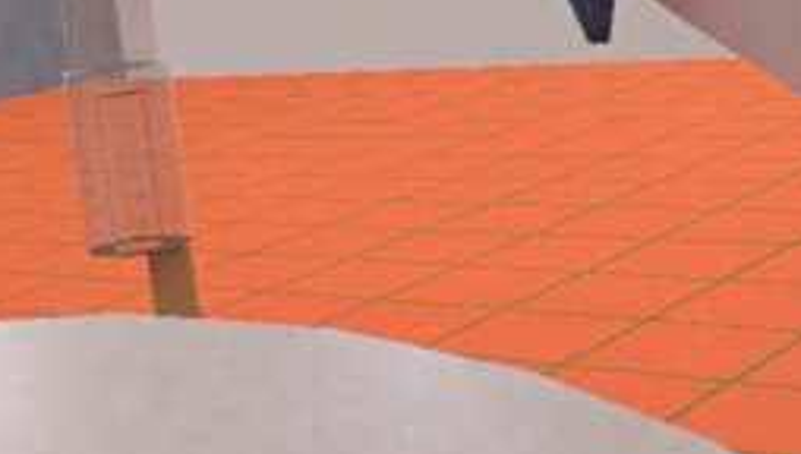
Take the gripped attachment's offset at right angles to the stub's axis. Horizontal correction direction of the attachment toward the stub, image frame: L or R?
R
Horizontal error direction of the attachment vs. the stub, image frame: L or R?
L
